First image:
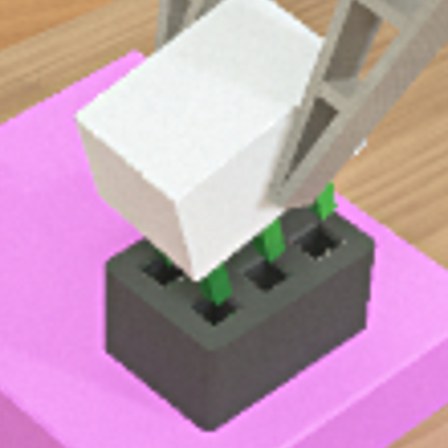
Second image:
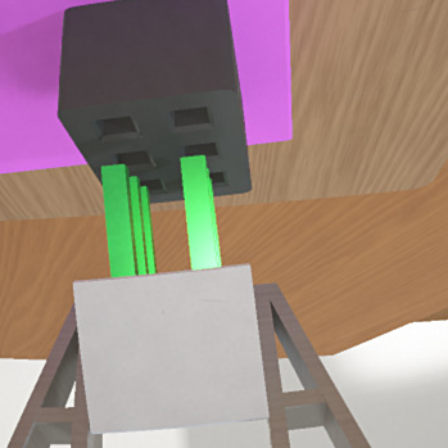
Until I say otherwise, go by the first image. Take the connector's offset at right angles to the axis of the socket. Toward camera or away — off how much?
1.5 mm away from the camera.
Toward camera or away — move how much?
1.5 mm toward the camera.
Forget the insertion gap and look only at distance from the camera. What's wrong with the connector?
Too far from the camera.
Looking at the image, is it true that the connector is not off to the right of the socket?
No
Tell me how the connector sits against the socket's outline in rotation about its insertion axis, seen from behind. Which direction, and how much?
Clockwise, 3 degrees
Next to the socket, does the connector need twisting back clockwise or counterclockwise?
counterclockwise
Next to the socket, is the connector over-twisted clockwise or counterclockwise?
clockwise
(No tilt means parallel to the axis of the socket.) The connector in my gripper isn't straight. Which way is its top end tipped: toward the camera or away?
Toward the camera.
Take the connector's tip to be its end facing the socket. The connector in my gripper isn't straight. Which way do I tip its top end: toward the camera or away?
Away from the camera.
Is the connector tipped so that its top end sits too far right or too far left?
left
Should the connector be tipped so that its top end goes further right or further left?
right
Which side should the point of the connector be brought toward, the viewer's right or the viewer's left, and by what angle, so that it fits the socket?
The viewer's left, 10°
